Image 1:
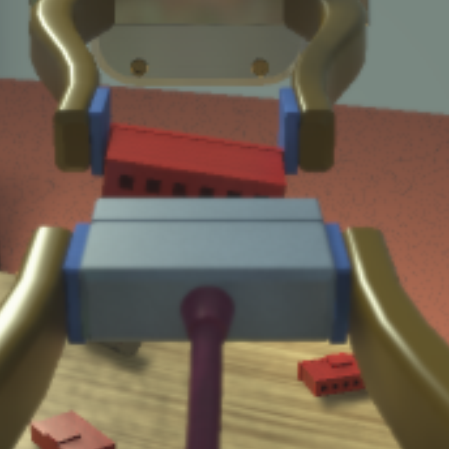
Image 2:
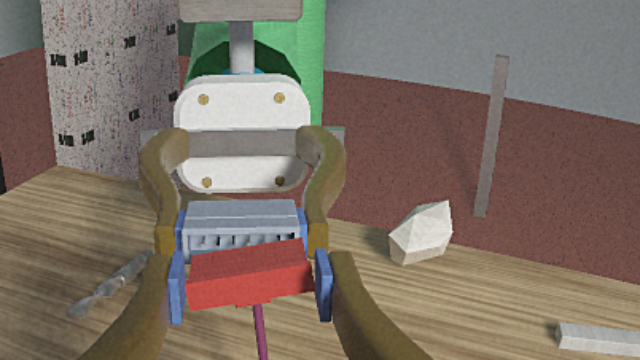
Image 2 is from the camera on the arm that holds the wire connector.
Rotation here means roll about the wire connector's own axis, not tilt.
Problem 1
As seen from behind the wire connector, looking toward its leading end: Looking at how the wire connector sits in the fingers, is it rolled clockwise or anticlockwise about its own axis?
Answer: anticlockwise
